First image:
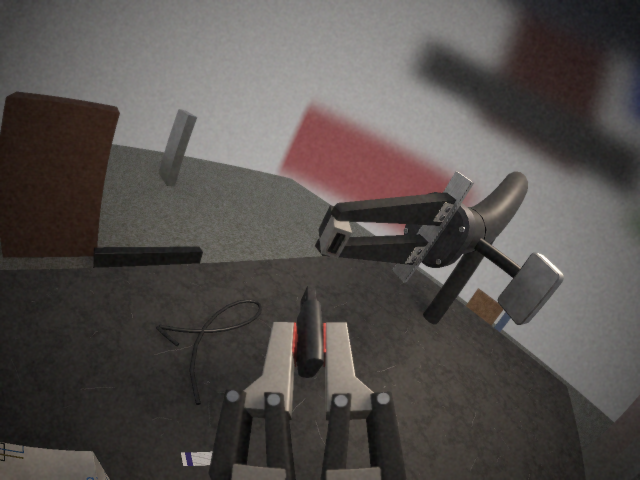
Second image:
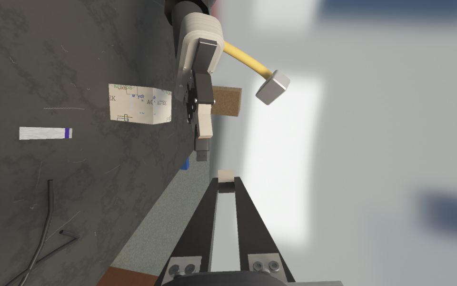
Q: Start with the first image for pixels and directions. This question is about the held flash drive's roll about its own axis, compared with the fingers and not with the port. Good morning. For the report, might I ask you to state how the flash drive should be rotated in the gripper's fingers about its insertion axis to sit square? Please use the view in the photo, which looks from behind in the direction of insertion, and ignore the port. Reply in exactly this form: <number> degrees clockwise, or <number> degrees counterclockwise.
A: 20 degrees counterclockwise
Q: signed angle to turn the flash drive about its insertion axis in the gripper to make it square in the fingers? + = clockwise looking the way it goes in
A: -20°
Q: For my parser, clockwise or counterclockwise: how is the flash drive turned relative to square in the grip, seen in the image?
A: clockwise
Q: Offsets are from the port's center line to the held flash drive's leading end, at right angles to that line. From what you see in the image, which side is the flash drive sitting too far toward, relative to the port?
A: The left
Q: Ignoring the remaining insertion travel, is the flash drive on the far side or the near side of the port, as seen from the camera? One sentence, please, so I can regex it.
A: It is on the far side.
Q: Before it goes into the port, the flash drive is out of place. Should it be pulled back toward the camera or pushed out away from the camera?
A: Pulled back
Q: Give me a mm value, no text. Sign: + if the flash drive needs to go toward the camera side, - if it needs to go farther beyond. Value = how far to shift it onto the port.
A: 22
